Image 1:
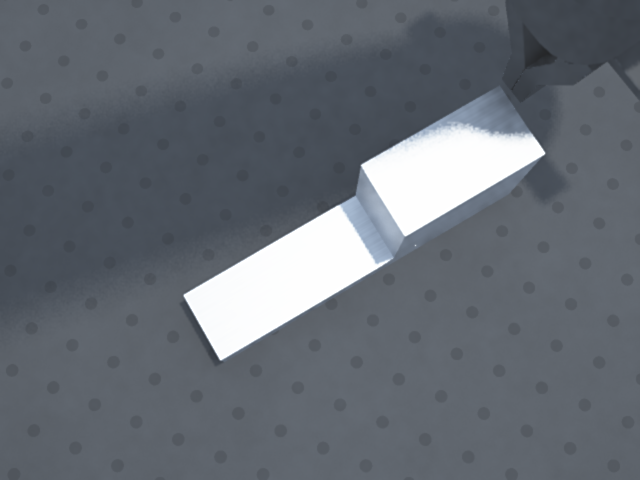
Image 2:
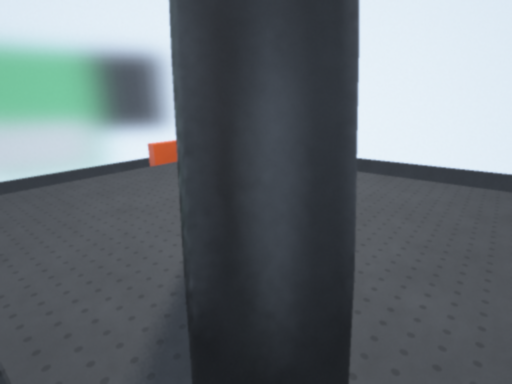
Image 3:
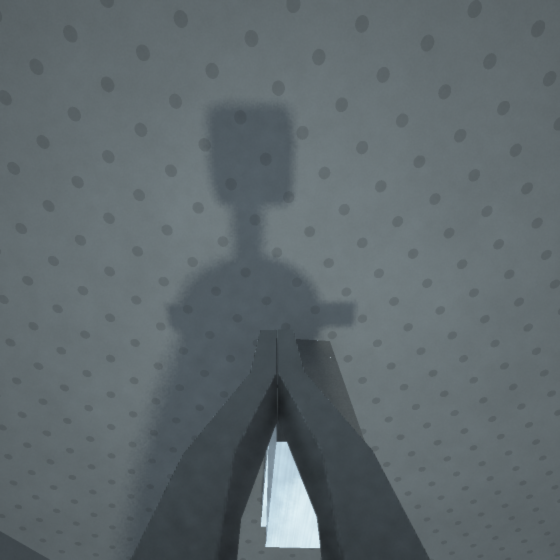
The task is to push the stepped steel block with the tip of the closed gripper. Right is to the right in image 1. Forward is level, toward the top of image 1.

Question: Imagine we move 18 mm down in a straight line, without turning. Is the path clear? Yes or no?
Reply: Yes
